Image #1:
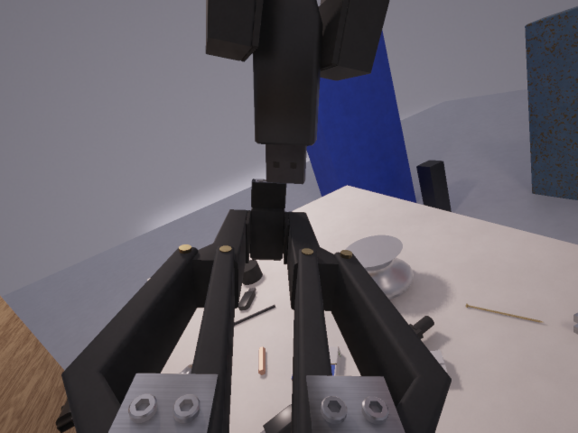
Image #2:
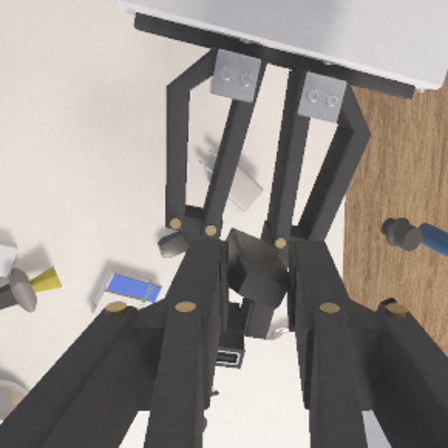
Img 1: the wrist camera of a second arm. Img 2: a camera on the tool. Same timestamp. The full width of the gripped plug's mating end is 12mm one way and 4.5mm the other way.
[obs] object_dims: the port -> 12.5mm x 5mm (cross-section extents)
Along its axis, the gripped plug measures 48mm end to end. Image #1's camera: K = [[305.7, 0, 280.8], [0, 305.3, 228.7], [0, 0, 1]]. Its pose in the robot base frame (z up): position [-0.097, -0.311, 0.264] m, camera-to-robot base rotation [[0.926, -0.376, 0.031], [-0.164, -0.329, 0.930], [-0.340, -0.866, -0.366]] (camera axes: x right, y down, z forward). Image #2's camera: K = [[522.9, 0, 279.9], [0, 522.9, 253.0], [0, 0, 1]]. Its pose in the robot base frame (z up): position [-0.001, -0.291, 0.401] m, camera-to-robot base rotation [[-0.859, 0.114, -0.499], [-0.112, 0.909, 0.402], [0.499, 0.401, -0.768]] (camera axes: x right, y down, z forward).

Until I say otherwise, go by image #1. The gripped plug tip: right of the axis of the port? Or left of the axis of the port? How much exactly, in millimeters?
6.6 mm right
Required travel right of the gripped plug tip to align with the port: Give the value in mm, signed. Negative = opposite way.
-6.6
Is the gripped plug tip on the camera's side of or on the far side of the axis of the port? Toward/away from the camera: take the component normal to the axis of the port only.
Camera's side
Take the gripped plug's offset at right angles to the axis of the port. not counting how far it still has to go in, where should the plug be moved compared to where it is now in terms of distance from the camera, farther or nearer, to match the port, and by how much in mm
farther, 61.6 mm
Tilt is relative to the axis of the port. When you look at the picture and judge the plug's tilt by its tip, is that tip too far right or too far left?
The tip is too far right.
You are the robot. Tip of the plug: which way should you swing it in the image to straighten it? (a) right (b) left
b
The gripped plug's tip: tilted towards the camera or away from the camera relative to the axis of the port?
Away
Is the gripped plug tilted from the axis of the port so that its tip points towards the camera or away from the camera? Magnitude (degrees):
4.8 degrees away
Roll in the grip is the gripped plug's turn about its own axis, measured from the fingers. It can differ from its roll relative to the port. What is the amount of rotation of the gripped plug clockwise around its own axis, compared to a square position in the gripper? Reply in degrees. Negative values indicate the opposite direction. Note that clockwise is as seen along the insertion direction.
25.1
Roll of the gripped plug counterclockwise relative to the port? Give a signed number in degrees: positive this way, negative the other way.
-13.0
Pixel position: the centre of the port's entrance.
[269, 181]
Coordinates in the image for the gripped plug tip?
[285, 181]
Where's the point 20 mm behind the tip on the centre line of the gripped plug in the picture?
[286, 114]
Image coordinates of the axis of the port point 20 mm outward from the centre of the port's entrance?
[270, 141]
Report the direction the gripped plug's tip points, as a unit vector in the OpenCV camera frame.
[-0.01, 0.91, 0.40]
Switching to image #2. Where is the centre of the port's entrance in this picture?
[223, 357]
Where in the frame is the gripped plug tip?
[243, 238]
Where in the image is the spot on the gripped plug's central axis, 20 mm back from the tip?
[250, 256]
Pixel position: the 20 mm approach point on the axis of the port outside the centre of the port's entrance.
[224, 386]
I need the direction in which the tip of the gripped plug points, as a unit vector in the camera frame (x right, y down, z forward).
[-0.18, -0.34, 0.92]
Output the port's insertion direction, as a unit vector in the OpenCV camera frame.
[-0.12, -0.41, 0.90]
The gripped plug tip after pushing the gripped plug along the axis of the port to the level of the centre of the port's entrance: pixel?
[241, 227]
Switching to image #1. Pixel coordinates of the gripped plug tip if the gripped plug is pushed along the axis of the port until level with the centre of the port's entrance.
[284, 215]
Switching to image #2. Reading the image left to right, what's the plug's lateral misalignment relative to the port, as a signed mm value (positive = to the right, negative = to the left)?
+12.2 mm
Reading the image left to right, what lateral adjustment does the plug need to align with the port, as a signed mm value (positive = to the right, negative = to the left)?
-12.2 mm
